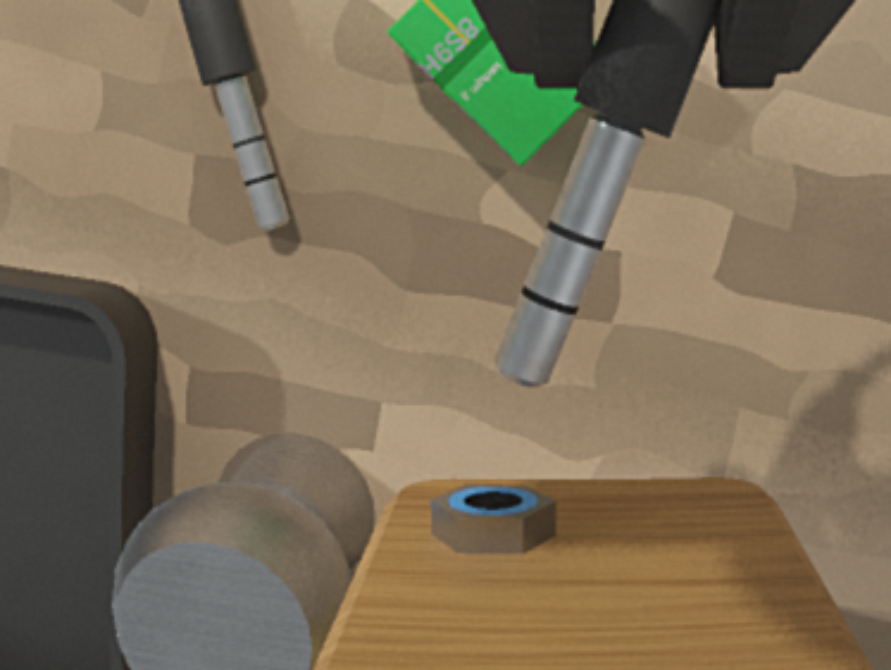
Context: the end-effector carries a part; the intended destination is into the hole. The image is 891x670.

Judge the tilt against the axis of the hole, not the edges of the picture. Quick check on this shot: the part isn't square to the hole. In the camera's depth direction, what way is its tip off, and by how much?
Away from the camera, 2°

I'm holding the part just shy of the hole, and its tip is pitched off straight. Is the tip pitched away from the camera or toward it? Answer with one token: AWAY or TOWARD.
AWAY

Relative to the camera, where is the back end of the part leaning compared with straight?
Toward the camera

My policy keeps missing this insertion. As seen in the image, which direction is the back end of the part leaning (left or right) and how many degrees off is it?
Right, 21 degrees

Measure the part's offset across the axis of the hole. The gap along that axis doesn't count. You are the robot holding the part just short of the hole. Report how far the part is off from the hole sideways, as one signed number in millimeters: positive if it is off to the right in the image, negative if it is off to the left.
+2.9 mm

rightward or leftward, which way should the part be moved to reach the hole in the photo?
leftward

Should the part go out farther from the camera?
Yes

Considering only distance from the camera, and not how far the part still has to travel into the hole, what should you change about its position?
Move it farther from the camera

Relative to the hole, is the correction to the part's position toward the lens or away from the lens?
Away from the lens
